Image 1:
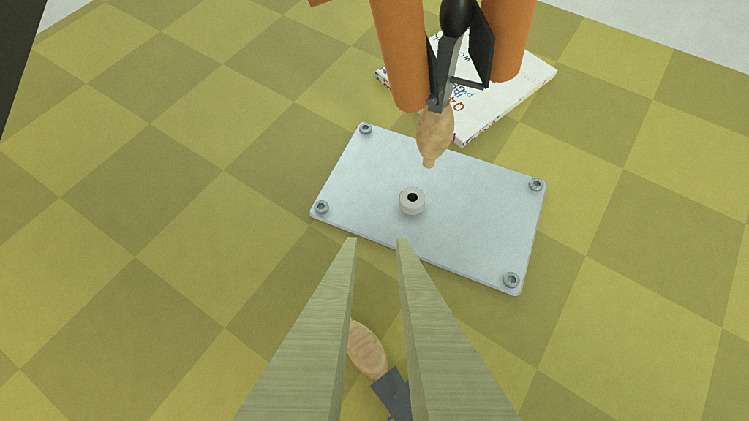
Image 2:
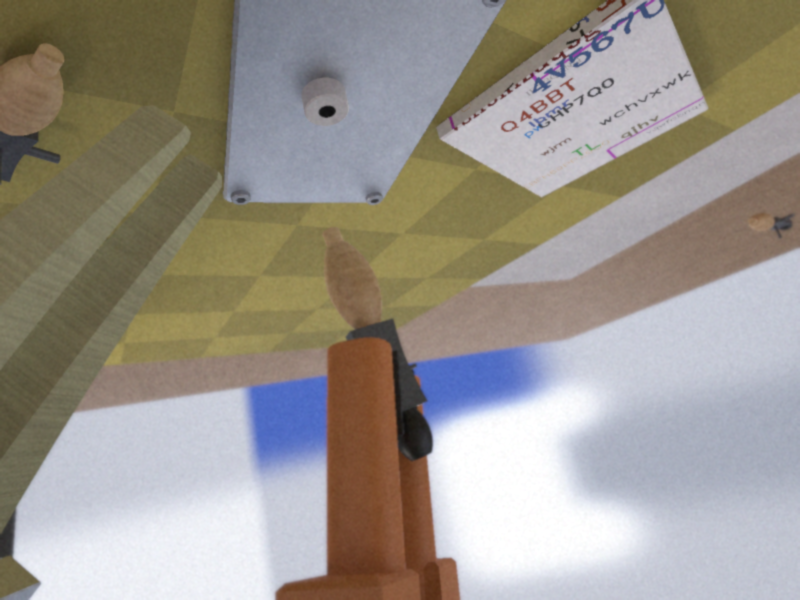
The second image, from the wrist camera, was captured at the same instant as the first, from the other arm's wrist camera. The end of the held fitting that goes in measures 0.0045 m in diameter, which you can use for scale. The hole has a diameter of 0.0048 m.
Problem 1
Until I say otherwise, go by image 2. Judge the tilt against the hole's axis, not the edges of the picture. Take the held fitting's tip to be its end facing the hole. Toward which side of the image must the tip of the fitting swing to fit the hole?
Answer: Right
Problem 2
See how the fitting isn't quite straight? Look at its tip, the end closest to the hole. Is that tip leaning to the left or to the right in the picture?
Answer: Left
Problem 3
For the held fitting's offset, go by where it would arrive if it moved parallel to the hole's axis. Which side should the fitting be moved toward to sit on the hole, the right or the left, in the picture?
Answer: right
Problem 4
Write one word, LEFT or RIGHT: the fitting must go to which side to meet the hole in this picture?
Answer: RIGHT
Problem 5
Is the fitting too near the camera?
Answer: No
